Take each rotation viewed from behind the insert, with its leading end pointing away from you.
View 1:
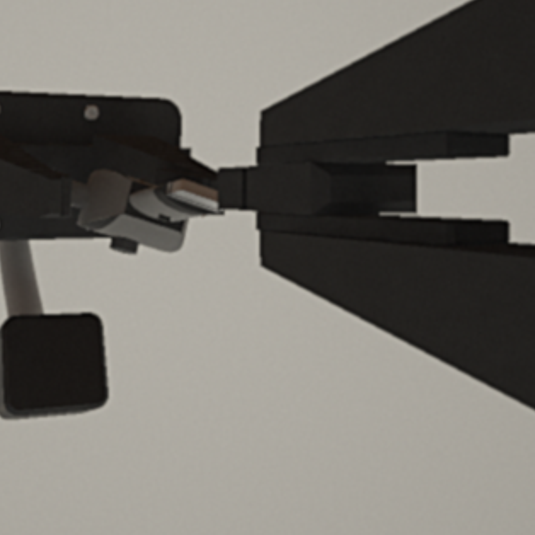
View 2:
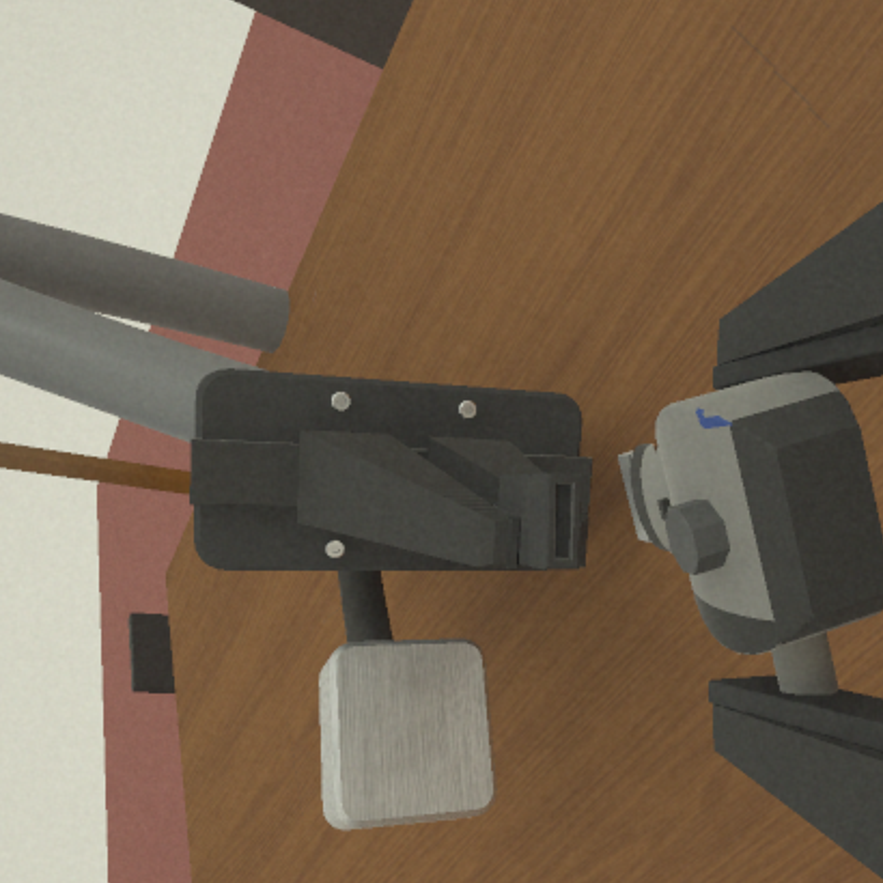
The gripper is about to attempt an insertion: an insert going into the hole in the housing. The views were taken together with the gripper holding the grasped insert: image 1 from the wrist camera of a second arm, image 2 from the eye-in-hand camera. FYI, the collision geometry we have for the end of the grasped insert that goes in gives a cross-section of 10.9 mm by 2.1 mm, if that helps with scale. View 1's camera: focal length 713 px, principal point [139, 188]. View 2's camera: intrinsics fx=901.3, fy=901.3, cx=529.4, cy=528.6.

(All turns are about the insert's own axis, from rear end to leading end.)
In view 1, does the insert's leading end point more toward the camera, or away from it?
Toward
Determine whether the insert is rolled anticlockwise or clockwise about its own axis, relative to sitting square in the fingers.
Anticlockwise
